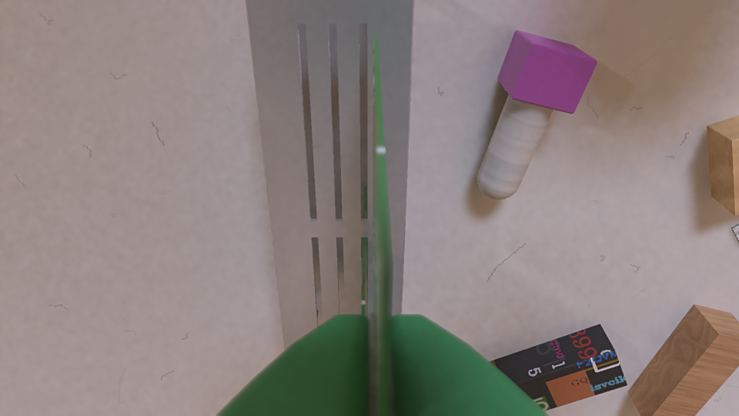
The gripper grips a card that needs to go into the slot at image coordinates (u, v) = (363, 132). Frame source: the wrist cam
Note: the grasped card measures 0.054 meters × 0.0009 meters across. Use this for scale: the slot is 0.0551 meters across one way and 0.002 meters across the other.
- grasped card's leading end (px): (374, 149)
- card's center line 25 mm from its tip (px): (376, 197)
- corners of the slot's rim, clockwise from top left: (358, 25), (367, 25), (367, 220), (360, 220)
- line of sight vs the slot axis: 21.4 degrees
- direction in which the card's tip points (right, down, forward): [0.00, -0.50, 0.87]
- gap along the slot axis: 11 mm
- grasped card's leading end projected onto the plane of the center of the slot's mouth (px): (374, 133)
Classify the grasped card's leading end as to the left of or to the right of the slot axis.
right
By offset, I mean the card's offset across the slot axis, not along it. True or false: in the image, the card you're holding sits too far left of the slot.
False
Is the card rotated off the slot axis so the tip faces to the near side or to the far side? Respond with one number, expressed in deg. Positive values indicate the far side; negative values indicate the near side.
0.0
